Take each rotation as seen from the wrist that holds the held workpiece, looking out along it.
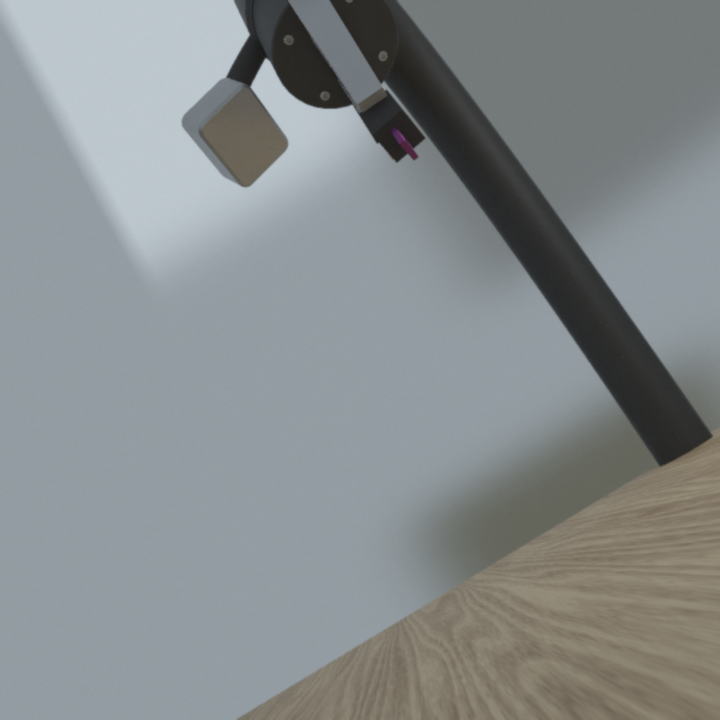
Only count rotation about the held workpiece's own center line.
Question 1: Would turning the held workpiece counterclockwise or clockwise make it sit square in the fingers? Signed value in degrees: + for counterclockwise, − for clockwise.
8
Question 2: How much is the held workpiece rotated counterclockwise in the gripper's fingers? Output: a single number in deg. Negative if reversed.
-8
